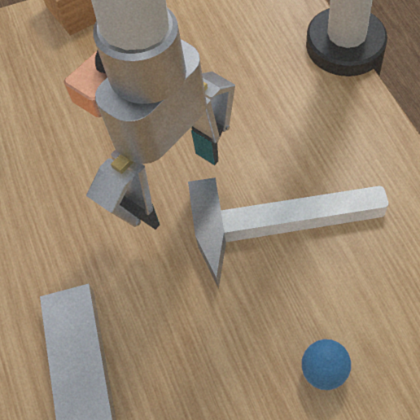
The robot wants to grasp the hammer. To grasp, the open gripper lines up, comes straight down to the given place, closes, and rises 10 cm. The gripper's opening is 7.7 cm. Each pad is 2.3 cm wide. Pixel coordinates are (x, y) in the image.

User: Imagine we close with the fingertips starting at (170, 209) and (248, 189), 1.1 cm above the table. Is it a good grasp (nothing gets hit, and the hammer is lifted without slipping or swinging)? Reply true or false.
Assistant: true
